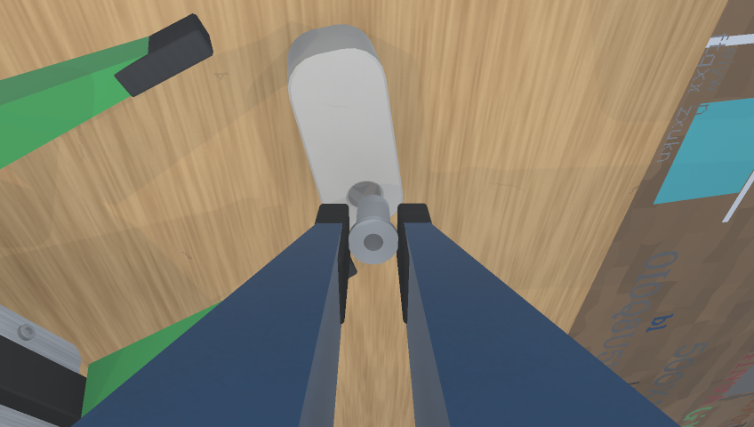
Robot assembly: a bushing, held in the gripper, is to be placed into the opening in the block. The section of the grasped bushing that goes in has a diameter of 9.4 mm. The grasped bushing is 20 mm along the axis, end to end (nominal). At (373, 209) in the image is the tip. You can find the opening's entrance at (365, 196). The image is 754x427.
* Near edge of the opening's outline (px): (361, 183)
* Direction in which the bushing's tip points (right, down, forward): [-0.01, -0.40, 0.92]
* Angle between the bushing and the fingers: 0°
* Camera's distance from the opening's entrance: 13.6 cm
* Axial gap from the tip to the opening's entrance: 8 mm
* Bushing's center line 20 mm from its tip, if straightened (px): (385, 258)
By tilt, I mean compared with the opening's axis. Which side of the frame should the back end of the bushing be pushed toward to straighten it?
Right
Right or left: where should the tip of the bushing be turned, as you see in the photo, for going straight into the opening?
left
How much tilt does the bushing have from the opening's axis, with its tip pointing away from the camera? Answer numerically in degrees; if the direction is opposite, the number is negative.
17
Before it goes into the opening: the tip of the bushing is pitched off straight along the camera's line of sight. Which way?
Away from the lens
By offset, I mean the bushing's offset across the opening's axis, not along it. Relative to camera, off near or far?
Near
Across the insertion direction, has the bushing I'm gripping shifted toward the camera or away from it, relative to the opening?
It has shifted toward the camera.
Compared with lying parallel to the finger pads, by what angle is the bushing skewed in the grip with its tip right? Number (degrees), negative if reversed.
0
